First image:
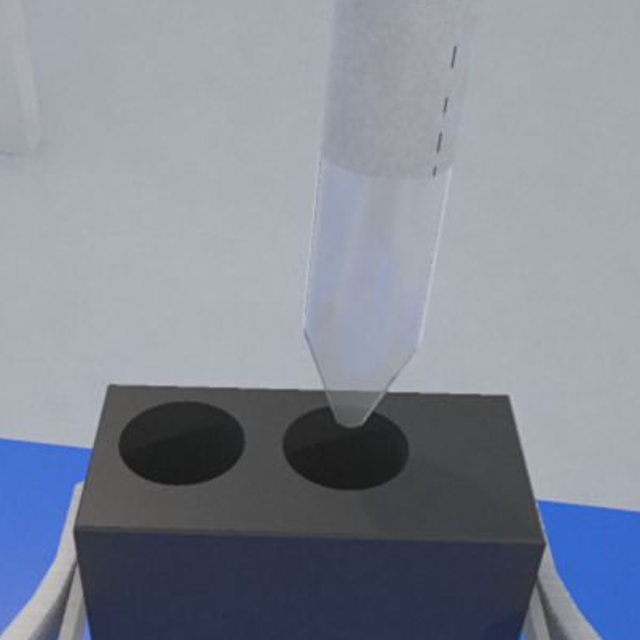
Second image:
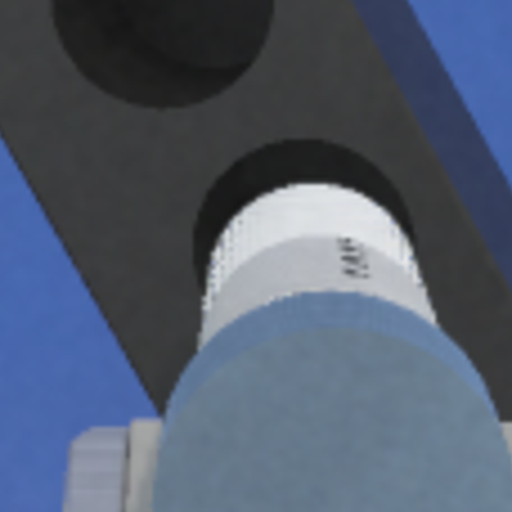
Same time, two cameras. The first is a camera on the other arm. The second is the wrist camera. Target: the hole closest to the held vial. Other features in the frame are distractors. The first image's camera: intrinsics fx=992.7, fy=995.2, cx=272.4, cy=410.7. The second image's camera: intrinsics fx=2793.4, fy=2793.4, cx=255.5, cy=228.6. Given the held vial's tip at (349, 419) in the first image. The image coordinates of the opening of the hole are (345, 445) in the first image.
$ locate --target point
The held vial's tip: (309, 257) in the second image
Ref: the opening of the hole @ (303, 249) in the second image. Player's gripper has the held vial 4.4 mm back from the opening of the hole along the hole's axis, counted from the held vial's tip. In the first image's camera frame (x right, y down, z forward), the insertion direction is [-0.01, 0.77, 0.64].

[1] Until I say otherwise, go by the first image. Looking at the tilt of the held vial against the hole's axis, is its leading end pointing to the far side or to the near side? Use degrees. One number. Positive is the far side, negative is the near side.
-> -5.2
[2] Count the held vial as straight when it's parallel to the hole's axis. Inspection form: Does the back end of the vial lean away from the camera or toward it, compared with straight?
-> The back end leans 5.2° away from the camera.
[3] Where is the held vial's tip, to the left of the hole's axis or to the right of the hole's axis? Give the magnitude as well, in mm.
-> Right, 0.3 mm
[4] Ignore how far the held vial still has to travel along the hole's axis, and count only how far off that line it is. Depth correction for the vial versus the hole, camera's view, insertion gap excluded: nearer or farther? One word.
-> nearer
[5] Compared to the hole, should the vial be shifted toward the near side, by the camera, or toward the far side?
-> Toward the near side, 0.8 mm.
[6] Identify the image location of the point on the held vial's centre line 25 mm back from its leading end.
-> (371, 261)
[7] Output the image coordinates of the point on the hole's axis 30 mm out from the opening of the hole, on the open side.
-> (360, 268)
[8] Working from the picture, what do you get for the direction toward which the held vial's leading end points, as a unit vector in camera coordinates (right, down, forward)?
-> [-0.07, 0.82, 0.57]
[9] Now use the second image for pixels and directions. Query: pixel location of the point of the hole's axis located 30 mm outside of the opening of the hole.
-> (268, 316)
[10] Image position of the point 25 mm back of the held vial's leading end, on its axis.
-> (315, 315)
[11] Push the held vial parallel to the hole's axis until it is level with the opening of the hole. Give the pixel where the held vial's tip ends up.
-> (314, 248)
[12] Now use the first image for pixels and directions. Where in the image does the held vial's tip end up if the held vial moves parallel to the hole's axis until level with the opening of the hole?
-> (347, 442)
